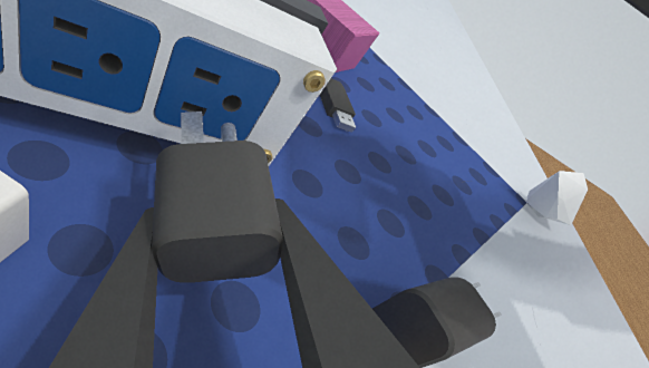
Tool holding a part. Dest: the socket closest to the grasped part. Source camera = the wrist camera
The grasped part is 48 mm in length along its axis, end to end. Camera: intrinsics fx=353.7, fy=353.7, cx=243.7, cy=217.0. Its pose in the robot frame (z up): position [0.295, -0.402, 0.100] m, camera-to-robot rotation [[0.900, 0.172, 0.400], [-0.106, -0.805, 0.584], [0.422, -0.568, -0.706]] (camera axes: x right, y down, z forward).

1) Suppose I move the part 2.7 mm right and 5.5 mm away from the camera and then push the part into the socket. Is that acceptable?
No. That move goes the wrong way. Roll the part 24 degrees clockwise, as seen from its back end. Shift the part 2.7 mm right and 5.5 mm towards the camera. Then guide it straight in.
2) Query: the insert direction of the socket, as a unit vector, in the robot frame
[0.00, 1.00, 0.00]
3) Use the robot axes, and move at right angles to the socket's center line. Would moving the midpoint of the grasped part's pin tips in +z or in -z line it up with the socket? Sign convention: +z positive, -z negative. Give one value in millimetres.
6.1
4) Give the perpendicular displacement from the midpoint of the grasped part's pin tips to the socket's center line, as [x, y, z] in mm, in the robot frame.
[0.1, 0.0, 6.1]
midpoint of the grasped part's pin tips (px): (209, 128)
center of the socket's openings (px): (215, 98)
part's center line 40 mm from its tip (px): (217, 231)
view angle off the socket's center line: 35 degrees
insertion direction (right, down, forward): [-0.11, -0.80, 0.58]
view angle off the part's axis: 40 degrees
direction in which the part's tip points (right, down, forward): [-0.11, -0.81, 0.58]
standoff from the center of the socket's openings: 8.1 mm
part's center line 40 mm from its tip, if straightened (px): (217, 231)
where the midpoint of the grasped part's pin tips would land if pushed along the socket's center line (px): (208, 112)
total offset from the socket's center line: 6.1 mm
